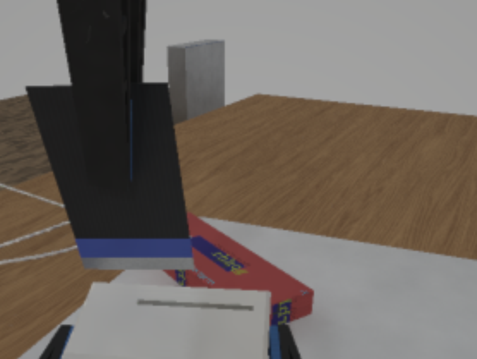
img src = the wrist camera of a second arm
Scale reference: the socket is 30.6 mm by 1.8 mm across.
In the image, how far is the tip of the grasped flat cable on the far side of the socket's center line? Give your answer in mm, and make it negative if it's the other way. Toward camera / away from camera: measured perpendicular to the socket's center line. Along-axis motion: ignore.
9.6
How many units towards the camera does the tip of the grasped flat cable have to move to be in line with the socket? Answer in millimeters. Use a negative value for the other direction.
9.6
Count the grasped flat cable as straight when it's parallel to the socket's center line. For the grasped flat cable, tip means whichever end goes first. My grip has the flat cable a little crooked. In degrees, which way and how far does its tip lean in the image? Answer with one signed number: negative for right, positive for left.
-3°
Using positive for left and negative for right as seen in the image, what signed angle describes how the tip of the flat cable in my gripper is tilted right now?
-3°
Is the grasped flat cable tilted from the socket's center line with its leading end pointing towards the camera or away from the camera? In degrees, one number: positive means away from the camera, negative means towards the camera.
0
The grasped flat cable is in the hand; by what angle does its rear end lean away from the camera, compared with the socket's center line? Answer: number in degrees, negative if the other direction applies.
0
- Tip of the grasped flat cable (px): (139, 268)
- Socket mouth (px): (194, 304)
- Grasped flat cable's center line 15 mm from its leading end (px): (127, 221)
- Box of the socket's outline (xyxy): [136, 299, 253, 309]
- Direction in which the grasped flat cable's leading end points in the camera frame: [0.06, 0.71, 0.70]
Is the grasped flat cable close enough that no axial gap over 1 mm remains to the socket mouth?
No
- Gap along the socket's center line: 6.3 mm
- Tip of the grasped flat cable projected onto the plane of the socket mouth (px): (142, 286)
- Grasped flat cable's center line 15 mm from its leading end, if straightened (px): (131, 220)
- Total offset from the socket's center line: 16.4 mm
